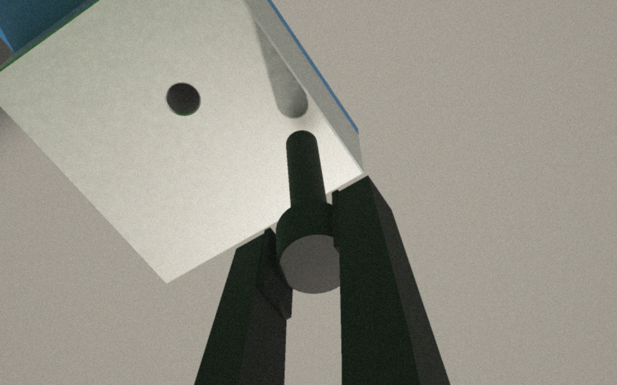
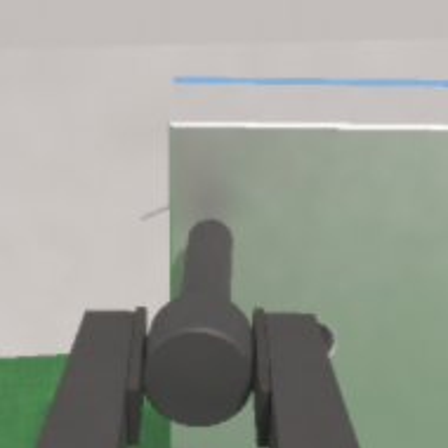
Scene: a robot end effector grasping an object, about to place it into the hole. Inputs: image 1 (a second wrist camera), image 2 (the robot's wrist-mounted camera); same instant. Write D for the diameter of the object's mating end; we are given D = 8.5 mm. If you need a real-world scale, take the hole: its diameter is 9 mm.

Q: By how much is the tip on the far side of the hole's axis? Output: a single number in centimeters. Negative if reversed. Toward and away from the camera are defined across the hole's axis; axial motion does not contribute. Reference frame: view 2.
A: -2.85
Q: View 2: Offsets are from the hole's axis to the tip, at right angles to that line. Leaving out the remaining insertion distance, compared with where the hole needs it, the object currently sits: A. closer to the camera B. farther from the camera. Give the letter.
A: A
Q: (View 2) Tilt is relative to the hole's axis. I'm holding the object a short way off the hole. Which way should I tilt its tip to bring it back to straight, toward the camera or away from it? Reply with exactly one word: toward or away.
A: toward
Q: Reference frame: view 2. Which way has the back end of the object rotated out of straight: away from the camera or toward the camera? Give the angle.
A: Toward the camera, 3°
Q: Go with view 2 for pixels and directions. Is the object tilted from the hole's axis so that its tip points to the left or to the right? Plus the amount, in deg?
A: Right, 2°
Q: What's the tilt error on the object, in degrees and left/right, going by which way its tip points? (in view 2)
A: 2° right
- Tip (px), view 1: (301, 144)
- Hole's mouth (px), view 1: (182, 99)
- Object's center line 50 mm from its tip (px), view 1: (314, 254)
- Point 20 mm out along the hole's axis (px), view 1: (170, 130)
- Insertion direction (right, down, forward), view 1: [0.00, -0.49, 0.87]
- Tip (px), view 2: (210, 240)
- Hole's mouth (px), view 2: (312, 343)
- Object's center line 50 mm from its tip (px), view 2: (198, 368)
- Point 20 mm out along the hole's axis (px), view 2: (322, 397)
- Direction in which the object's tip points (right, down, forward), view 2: [0.05, -0.40, 0.91]
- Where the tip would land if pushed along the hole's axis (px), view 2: (210, 225)
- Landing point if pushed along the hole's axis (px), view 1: (301, 133)
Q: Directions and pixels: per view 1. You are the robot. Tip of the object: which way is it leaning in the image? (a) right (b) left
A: b
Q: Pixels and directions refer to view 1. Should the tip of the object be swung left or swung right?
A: It should be swung right.
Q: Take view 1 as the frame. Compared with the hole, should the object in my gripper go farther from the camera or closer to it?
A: It should go closer to the camera.
